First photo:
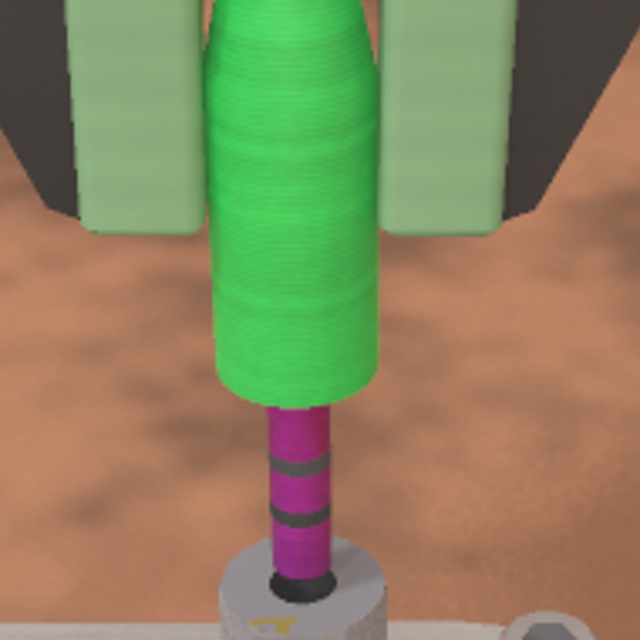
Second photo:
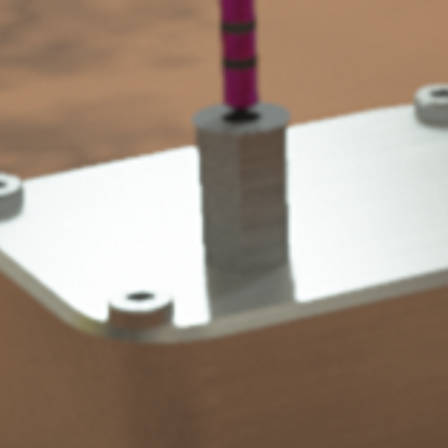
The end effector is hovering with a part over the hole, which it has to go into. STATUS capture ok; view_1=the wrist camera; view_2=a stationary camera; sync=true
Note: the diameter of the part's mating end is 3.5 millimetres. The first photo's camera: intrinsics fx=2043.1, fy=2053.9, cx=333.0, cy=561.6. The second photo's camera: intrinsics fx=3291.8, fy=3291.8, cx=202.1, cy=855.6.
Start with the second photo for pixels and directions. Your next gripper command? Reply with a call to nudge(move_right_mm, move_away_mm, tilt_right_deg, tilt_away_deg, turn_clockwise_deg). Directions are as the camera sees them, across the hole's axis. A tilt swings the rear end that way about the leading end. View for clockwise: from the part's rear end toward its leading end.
nudge(0.0, 0.1, 0, 0, 0)
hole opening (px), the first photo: [303, 583]
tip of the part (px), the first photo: [302, 568]
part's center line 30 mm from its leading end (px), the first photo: [289, 85]
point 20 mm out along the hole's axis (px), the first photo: [294, 283]
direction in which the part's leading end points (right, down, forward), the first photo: [0.01, 0.79, 0.61]
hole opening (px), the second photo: [241, 117]
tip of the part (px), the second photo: [241, 107]
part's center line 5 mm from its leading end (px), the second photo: [239, 56]
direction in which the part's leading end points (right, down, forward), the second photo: [0.04, 0.85, 0.52]
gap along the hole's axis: 1.1 mm
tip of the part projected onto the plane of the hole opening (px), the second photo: [241, 117]
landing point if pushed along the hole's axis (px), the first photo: [303, 582]
